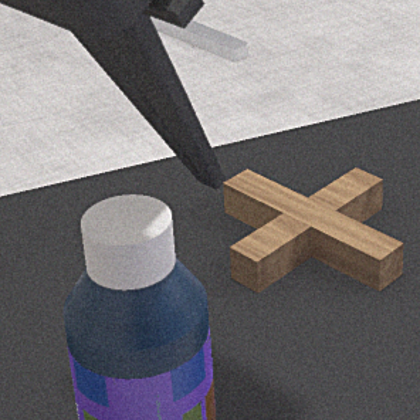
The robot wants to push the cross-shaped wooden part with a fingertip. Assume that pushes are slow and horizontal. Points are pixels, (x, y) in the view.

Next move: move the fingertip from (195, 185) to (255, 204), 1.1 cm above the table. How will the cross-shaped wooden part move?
It slides along with almost no turn.
